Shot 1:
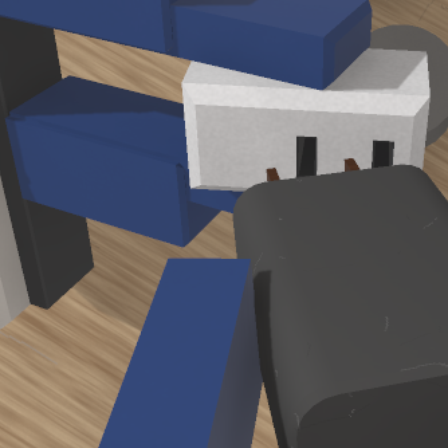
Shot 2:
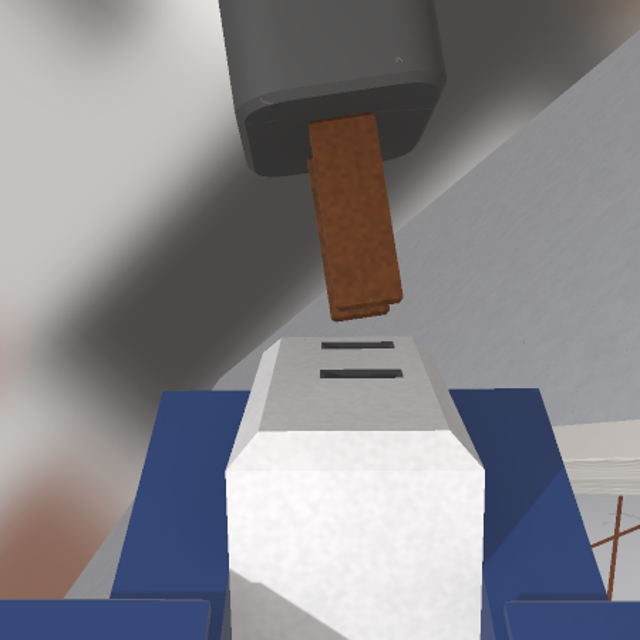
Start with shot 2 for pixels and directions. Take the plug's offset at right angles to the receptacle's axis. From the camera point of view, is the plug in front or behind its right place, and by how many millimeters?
In front, 5 mm
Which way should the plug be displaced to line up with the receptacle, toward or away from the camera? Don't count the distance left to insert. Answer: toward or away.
away
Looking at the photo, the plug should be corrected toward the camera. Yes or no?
No
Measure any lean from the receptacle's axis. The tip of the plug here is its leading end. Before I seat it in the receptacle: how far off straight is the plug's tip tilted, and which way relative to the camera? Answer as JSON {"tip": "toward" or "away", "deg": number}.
{"tip": "toward", "deg": 15}
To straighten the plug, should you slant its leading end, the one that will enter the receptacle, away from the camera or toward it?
away
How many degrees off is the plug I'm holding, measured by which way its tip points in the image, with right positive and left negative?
9°
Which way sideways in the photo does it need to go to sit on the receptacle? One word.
left
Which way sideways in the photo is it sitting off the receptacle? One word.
right
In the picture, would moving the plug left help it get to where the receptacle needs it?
Yes
